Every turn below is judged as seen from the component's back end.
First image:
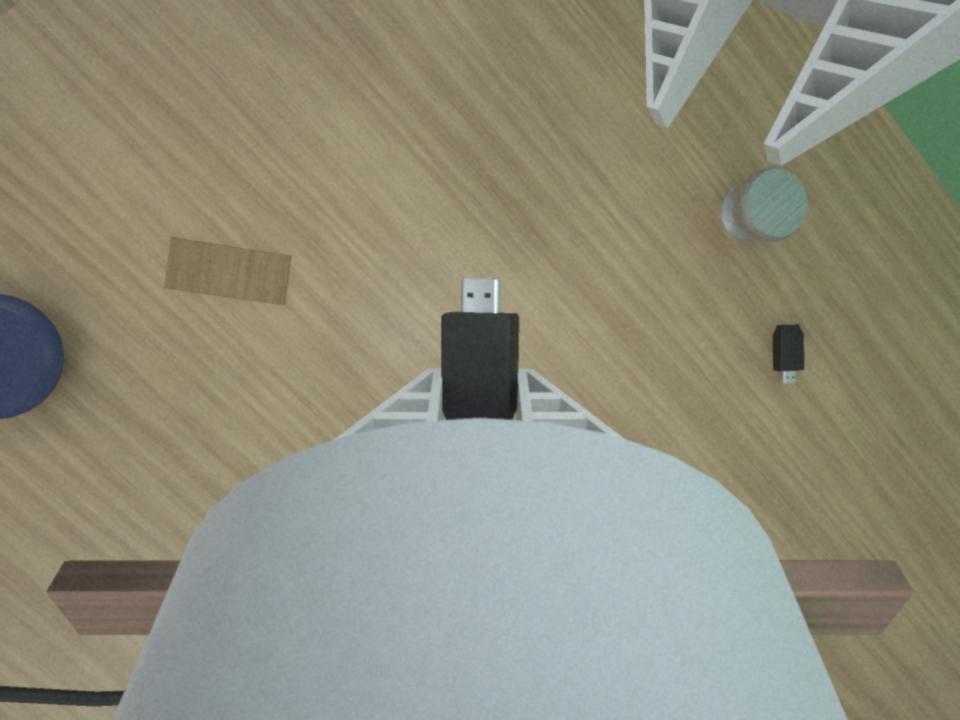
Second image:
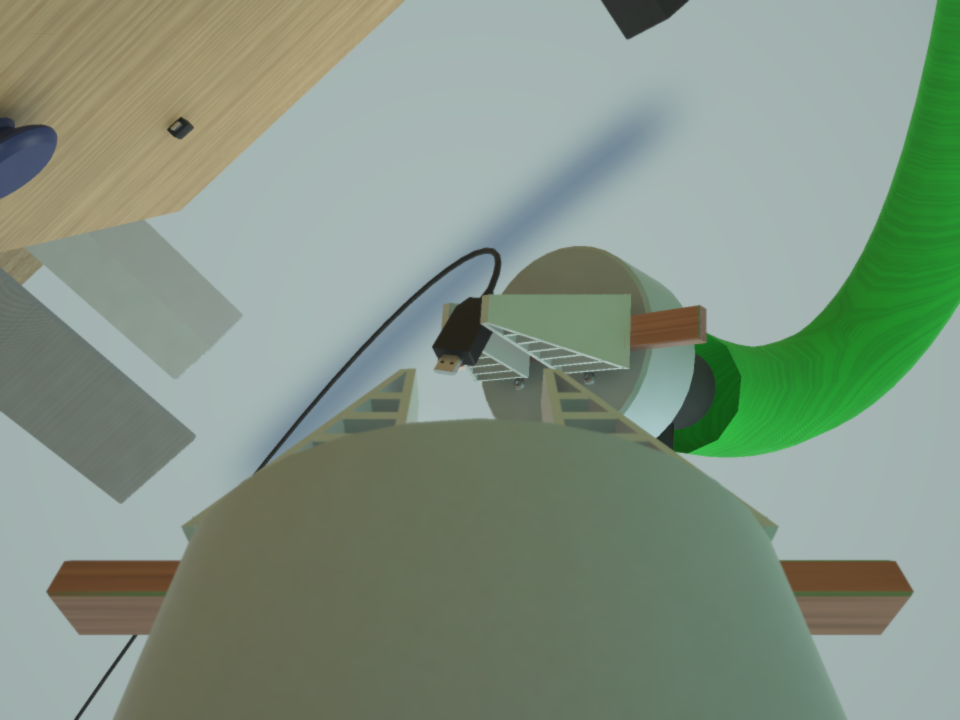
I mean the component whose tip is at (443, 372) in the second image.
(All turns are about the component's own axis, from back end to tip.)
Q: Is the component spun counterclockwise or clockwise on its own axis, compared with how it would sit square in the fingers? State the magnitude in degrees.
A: 18 deg counterclockwise
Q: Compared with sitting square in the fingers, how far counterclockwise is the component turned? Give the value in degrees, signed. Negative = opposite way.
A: 18
